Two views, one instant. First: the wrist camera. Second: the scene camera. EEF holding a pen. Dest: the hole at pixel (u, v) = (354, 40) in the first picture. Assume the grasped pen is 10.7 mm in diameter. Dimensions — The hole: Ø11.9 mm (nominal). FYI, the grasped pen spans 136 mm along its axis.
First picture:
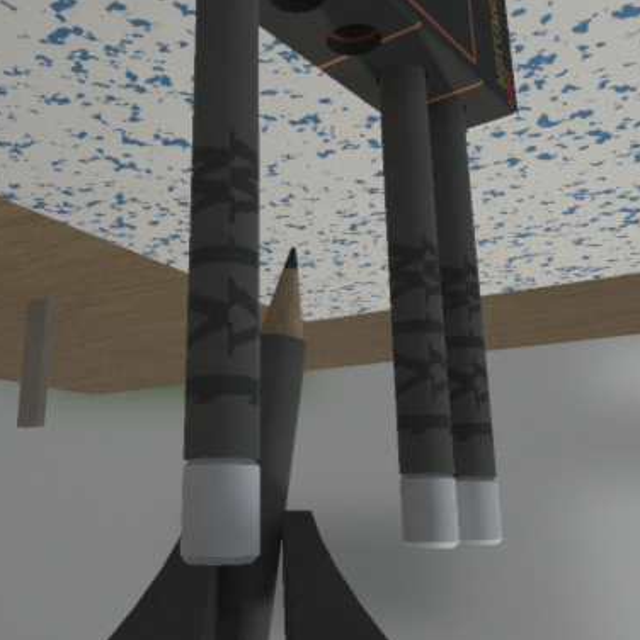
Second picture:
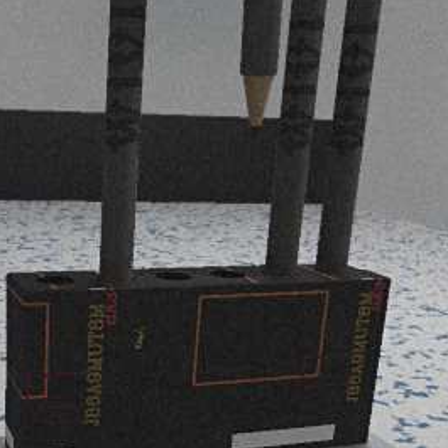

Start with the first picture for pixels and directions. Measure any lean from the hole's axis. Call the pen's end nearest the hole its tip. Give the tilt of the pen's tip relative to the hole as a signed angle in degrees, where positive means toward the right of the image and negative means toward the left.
+8°
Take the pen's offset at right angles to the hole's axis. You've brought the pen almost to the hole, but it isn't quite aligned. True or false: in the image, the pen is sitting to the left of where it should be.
True
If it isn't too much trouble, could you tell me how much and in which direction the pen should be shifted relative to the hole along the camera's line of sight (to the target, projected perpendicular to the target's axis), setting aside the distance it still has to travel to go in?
6 mm toward the camera
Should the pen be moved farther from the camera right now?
No
